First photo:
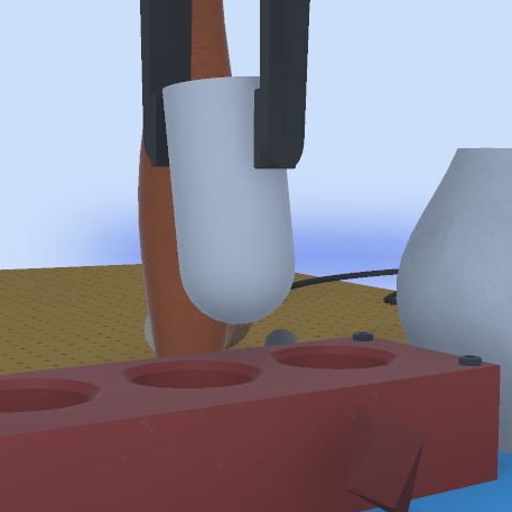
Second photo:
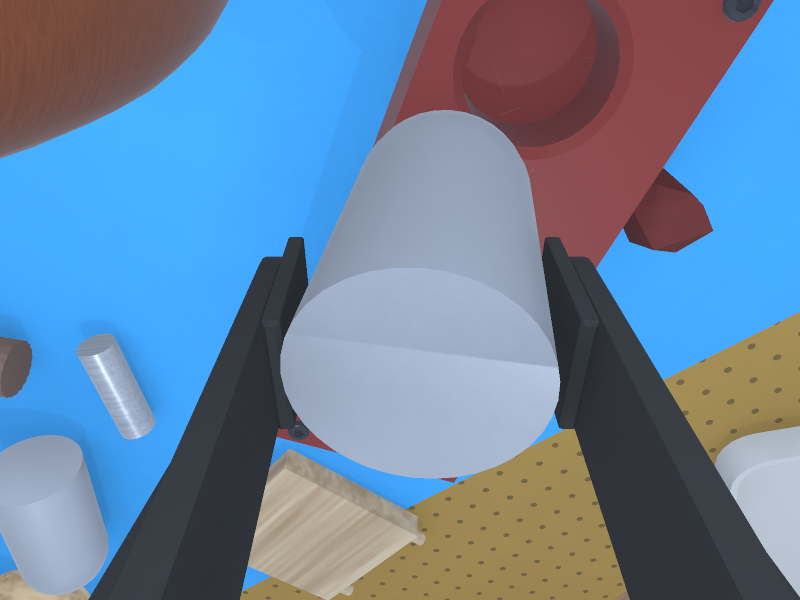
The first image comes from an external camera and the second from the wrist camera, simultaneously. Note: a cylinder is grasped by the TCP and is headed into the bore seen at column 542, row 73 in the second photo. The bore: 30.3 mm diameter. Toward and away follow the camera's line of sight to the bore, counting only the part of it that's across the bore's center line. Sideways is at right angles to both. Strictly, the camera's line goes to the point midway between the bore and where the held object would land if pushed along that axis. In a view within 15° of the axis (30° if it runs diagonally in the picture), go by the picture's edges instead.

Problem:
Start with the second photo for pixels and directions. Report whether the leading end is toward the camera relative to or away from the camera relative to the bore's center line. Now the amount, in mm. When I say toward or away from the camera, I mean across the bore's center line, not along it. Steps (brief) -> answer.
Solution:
The second photo: leading end at [447, 168], bore at [542, 73]
The first photo: leading end at [243, 322], bore at [333, 356]
Let g be the gap along the axis, d the offset away from the second photo's camera, and s the offset to the right in the second photo
s ≈ -23.2 mm
In the second photo it looks 0.9 mm out along the axis: 0.31 g + 0.91 d + 0.29 s = 0.9
In the first photo it looks 8.4 mm out along the axis: 0.98 g - 0.18 d - 0.01 s = 8.4
Solving: g = 9.3 mm, d = 5.2 mm
Answer: 5.2 mm away
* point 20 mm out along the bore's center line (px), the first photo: [334, 281]
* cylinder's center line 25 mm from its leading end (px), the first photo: [234, 226]
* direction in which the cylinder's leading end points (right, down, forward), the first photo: [0.09, 1.00, 0.02]
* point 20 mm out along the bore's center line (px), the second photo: [566, 102]
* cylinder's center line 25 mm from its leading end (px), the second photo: [438, 228]
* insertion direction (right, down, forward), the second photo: [0.00, -0.56, 0.83]
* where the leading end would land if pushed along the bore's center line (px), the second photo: [444, 152]
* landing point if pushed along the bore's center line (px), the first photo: [242, 357]
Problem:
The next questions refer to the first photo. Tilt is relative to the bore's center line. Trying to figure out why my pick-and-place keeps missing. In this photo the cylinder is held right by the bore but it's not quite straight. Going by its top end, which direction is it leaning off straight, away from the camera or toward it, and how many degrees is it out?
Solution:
Away from the camera, 3°
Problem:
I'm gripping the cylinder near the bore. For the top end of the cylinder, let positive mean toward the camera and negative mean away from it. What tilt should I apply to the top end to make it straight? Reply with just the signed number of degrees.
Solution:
3
